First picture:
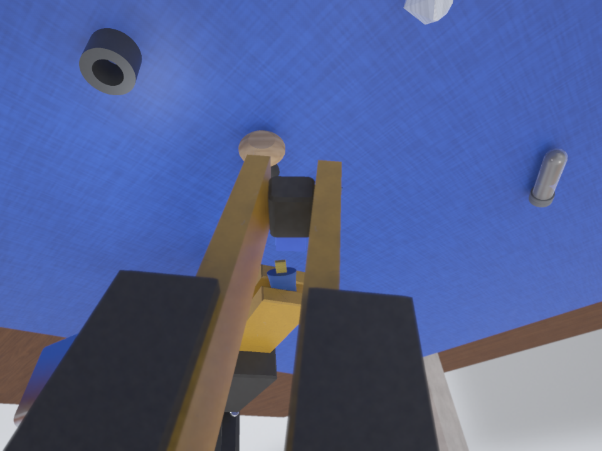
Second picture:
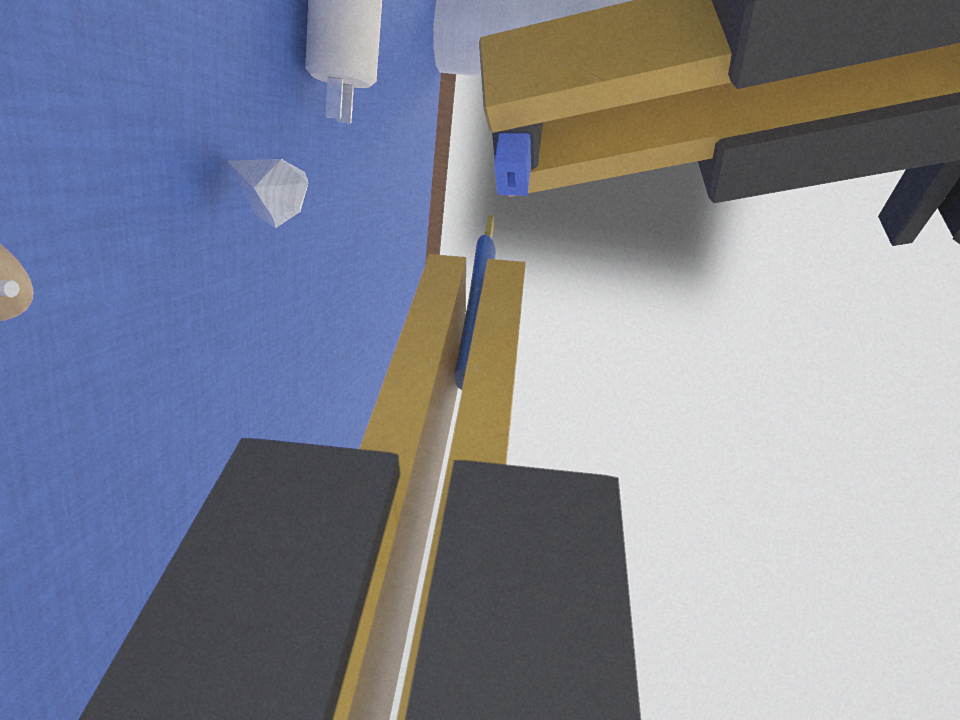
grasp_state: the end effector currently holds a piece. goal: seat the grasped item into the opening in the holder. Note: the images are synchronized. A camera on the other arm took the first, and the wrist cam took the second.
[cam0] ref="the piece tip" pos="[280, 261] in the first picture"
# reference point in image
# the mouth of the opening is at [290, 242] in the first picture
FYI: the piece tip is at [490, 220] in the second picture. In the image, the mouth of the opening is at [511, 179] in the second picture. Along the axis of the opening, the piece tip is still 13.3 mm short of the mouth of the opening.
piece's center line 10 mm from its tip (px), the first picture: [282, 276]
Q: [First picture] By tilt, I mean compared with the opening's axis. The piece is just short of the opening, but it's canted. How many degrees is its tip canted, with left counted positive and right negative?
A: +3.4°
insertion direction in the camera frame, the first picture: [0.04, -0.64, -0.77]
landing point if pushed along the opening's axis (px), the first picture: [279, 237]
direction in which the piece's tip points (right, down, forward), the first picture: [-0.02, -0.62, -0.78]
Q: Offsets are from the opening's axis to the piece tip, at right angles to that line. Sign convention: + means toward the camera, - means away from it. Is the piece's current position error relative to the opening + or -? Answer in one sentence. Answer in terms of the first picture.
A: The error is -.
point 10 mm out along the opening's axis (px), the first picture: [290, 261]
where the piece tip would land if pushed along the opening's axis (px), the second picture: [499, 166]
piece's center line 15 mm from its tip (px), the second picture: [479, 291]
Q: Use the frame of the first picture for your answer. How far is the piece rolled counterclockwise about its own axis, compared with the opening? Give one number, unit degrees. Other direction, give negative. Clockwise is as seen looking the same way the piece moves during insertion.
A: -4.8
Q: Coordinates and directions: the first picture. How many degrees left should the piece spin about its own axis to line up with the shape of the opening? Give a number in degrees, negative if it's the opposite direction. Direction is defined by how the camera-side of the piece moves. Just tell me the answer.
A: 4.8
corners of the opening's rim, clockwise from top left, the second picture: [506, 171], [514, 171], [515, 187], [508, 187]
